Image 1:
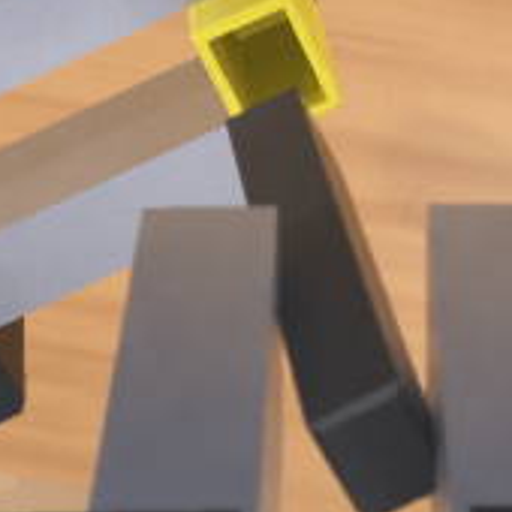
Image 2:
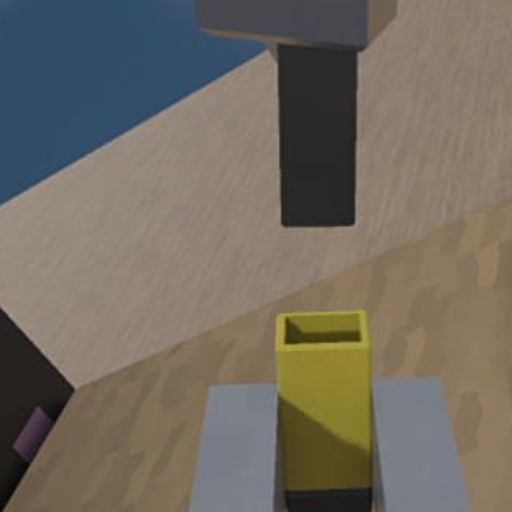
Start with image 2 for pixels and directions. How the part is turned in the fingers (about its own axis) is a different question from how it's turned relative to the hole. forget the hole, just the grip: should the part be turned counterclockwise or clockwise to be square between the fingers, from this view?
clockwise
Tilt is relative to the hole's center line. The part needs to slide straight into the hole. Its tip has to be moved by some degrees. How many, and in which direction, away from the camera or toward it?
2.9 degrees, away from the camera.
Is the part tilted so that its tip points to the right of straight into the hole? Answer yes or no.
no
